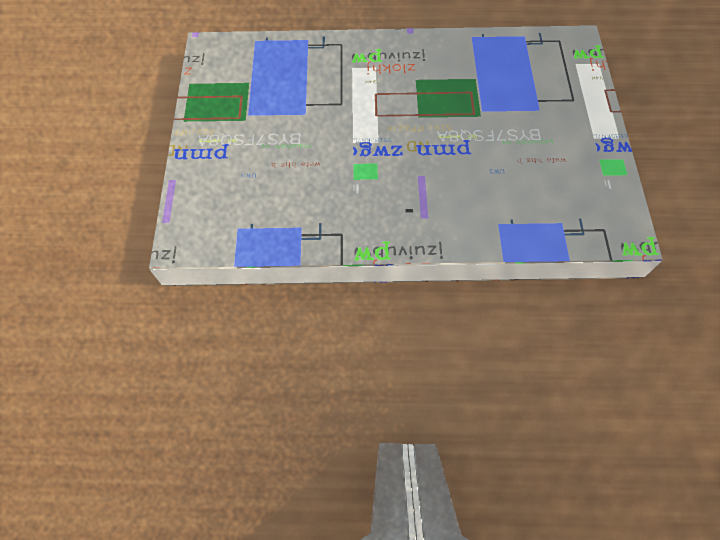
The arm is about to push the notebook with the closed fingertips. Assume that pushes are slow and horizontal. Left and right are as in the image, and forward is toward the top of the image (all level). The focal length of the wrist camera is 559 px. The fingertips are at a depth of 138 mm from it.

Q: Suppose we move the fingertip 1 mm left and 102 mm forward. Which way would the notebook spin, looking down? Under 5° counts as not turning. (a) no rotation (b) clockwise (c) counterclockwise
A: a

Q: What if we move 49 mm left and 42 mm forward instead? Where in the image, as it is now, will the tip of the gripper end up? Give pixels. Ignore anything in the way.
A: (224, 305)
